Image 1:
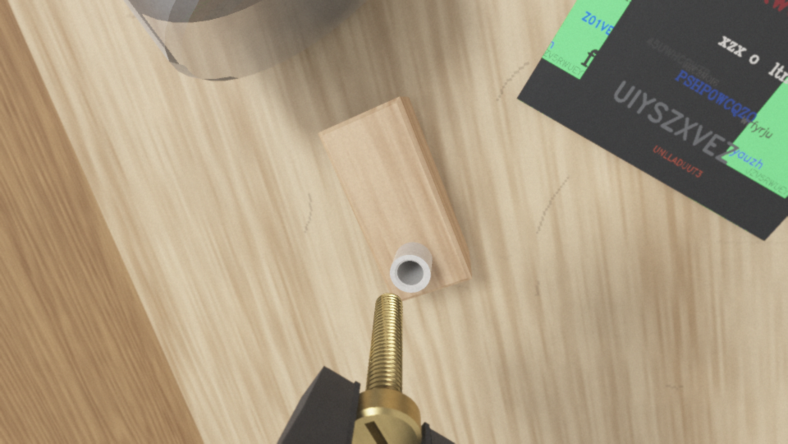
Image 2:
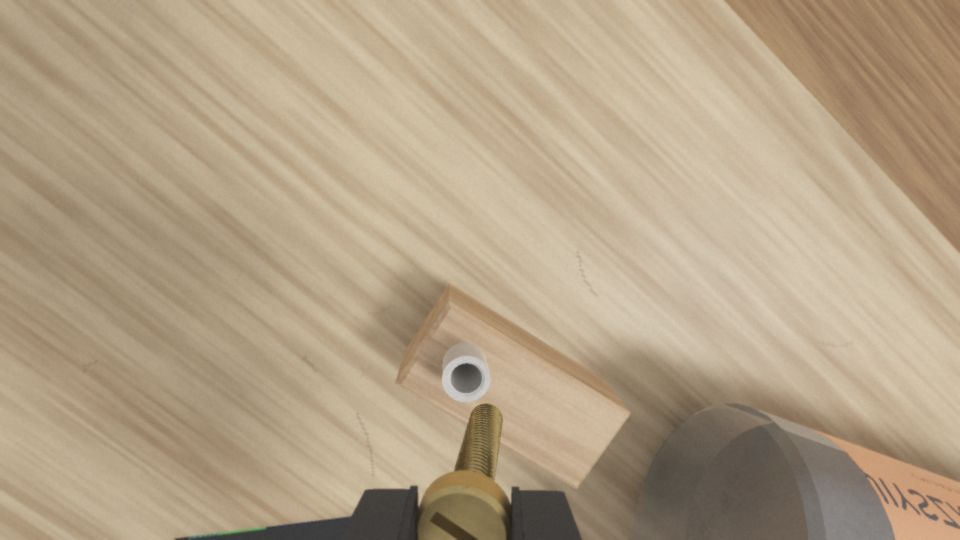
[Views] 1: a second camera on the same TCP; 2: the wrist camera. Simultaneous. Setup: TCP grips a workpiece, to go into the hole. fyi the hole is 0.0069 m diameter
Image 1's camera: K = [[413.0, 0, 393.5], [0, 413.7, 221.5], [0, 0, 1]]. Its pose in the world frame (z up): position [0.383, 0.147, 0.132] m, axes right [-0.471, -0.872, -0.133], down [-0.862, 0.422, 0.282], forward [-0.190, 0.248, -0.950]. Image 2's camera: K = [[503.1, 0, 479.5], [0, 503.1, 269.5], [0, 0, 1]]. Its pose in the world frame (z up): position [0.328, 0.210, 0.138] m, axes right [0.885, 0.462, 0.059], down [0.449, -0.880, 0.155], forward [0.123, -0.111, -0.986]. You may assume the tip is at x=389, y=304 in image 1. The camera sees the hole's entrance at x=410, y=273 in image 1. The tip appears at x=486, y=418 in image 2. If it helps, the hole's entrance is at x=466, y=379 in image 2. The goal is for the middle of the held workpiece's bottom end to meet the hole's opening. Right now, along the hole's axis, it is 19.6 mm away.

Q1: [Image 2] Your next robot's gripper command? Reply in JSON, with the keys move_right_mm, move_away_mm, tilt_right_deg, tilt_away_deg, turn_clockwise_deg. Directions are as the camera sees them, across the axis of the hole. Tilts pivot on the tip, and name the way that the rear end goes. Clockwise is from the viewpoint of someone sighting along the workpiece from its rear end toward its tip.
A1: {"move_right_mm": -3.0, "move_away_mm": -0.1, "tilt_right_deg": 9, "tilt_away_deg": 3, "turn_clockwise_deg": 0}

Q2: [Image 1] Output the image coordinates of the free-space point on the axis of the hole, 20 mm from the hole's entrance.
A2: x=400, y=312

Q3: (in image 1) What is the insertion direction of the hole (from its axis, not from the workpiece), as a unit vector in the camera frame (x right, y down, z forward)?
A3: [0.13, -0.28, 0.95]

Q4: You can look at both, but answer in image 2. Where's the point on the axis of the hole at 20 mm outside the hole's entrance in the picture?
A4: x=469, y=420

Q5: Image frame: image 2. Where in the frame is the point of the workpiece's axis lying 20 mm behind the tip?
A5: x=474, y=476

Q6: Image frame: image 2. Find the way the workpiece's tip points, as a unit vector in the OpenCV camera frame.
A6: [0.10, -0.12, 0.99]

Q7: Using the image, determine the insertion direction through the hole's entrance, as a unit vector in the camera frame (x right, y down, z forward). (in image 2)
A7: [-0.06, -0.15, 0.99]

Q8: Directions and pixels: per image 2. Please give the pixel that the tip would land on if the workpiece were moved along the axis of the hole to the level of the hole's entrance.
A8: x=480, y=378

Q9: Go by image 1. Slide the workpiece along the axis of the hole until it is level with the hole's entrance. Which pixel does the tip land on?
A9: x=400, y=268

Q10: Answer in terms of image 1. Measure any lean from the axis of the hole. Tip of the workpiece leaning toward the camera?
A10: Yes

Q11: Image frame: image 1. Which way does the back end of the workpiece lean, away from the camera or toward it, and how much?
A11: Away from the camera, 5 degrees.

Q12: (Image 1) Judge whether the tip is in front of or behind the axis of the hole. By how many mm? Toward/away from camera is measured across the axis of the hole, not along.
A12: 0.8 mm in front

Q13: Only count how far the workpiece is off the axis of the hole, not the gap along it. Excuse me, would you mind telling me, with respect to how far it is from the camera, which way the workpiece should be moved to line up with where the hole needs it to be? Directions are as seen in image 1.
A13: Farther from the camera
